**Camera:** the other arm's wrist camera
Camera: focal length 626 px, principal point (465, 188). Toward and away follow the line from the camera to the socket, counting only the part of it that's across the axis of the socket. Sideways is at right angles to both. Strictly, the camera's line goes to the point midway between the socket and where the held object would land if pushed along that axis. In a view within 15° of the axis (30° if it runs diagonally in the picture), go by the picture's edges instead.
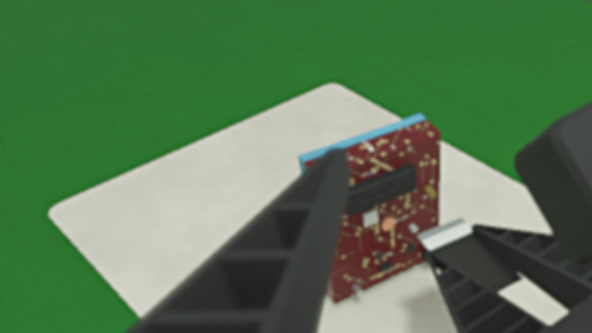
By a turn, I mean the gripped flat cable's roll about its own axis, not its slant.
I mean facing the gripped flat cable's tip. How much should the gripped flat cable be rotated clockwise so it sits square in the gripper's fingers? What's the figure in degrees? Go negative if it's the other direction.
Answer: 11

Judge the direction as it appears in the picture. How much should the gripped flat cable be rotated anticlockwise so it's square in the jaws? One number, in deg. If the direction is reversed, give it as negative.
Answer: 11

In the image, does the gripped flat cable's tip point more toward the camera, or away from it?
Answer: Away

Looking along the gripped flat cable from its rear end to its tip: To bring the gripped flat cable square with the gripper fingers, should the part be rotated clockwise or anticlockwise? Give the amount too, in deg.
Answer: Anticlockwise, 11°
